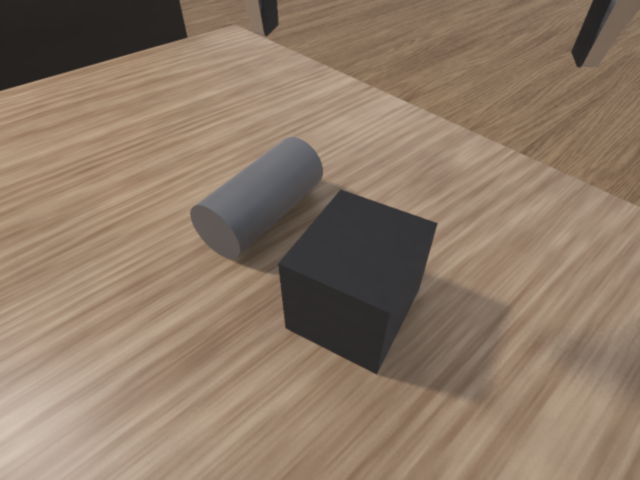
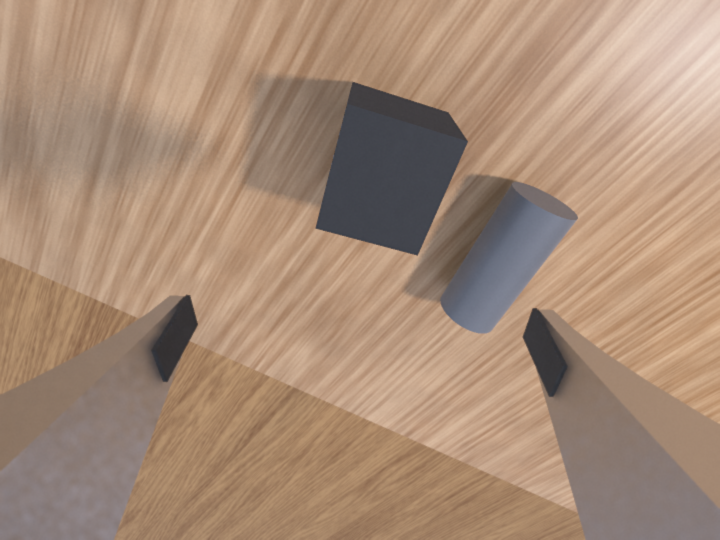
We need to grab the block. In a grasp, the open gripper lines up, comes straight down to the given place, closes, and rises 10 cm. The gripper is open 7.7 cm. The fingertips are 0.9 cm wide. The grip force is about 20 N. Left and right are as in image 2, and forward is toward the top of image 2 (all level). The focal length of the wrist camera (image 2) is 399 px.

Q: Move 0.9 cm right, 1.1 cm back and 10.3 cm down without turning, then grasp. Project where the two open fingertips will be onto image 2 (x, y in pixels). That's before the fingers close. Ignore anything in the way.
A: (301, 184) and (468, 190)

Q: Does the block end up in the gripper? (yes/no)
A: yes

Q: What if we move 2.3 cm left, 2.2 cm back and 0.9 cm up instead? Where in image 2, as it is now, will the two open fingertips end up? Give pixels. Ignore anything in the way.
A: (107, 402) and (422, 414)

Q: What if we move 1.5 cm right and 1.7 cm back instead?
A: (267, 363) and (568, 375)

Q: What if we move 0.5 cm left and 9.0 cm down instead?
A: (261, 171) and (445, 177)
